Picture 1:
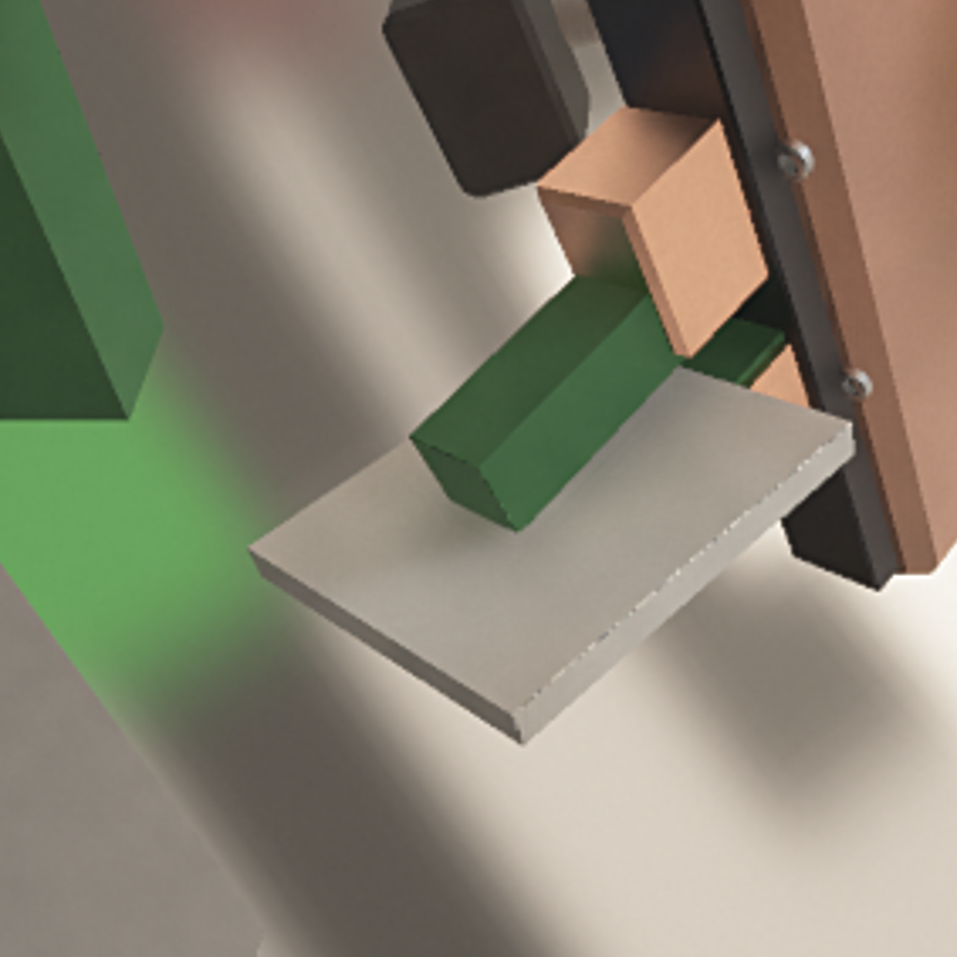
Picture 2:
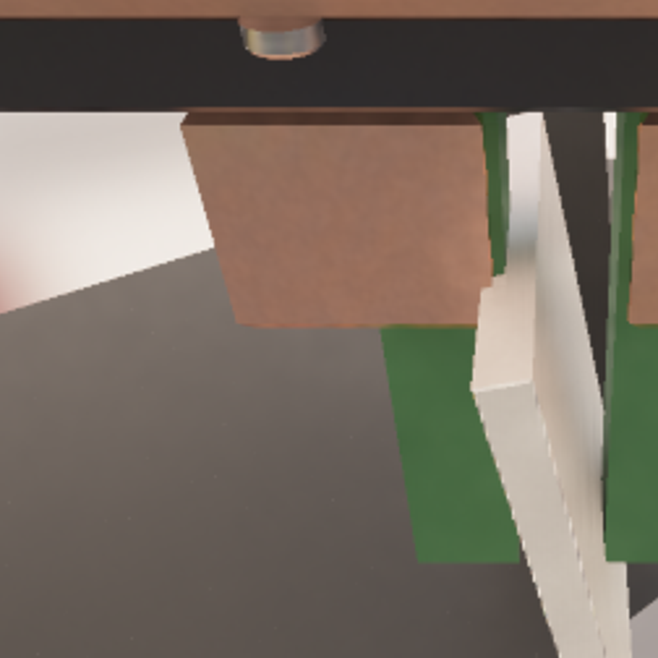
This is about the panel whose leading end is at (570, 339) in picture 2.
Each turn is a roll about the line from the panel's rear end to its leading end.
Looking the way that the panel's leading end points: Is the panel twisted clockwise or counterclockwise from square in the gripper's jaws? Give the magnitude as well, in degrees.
11.7 deg counterclockwise
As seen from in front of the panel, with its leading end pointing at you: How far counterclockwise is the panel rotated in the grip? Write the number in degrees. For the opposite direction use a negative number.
-11.7
